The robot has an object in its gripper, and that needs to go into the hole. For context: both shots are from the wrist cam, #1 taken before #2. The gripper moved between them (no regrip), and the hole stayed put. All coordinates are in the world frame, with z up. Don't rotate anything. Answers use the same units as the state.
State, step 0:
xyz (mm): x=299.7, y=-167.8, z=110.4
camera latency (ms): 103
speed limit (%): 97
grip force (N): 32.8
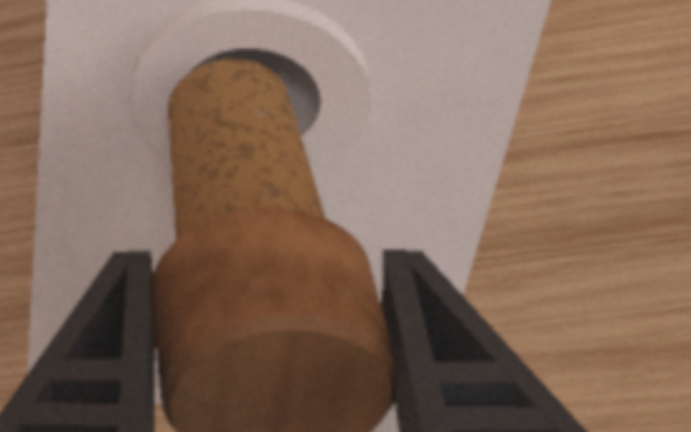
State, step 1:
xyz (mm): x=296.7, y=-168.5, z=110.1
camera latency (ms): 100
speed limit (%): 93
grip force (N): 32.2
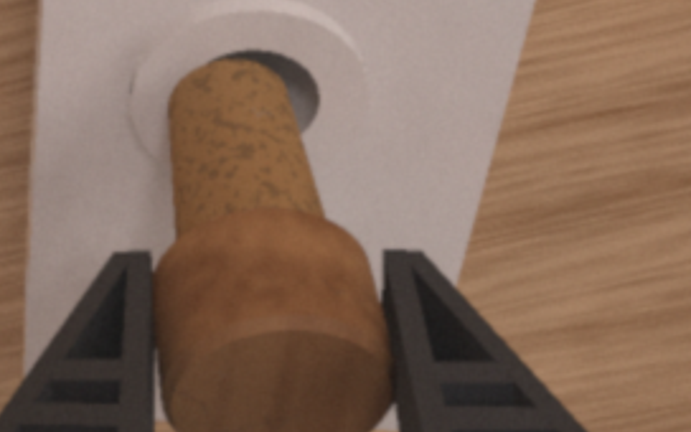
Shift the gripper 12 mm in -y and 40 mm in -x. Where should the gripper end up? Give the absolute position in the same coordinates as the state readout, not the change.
x=256.7, y=-180.5, z=110.1
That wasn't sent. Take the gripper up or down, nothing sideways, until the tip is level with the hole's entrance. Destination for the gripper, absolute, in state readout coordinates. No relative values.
x=296.7, y=-168.5, z=109.7
